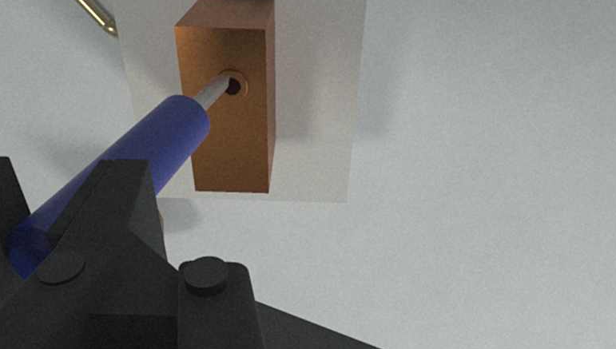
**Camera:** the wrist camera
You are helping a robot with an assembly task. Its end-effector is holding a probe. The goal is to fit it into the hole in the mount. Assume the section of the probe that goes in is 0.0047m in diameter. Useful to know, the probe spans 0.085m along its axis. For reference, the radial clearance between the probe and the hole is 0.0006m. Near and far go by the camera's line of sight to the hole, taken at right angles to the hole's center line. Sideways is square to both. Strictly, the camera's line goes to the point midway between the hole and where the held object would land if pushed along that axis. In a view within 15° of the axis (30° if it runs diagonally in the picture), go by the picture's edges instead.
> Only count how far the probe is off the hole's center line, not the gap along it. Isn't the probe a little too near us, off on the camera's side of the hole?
Yes
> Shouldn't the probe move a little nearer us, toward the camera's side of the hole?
No
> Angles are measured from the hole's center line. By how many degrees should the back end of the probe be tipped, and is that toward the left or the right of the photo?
10°, toward the right.
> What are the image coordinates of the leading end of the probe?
[228, 74]
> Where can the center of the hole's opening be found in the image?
[231, 87]
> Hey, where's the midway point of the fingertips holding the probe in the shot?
[74, 214]
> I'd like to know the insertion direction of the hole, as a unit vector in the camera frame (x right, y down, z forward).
[0.02, -0.56, 0.83]
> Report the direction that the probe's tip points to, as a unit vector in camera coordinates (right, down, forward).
[0.22, -0.54, 0.81]
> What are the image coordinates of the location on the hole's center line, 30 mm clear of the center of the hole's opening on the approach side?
[214, 130]
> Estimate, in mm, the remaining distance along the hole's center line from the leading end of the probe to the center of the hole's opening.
4.2 mm
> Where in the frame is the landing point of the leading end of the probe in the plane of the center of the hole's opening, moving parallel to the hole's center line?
[230, 69]
